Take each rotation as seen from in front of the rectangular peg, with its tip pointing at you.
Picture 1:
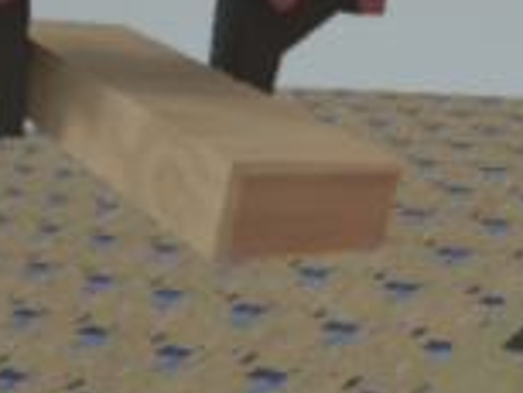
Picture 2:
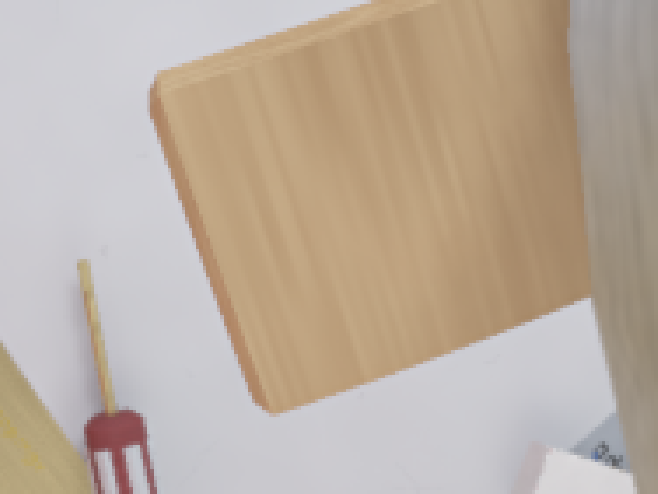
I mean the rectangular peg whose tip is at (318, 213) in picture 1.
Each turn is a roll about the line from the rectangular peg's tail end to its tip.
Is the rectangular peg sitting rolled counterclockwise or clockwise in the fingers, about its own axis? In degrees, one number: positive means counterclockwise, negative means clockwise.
-7
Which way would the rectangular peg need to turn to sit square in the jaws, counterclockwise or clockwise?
Counterclockwise
